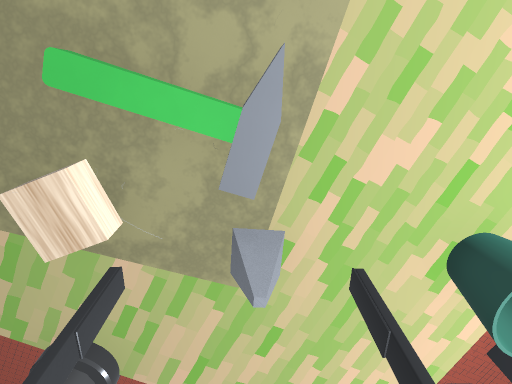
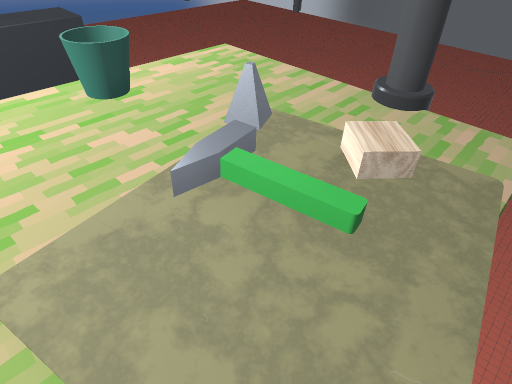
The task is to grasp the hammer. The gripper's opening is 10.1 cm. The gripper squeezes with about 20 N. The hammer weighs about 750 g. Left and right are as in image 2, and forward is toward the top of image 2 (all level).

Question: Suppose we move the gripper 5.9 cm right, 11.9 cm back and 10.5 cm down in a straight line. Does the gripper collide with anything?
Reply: No.
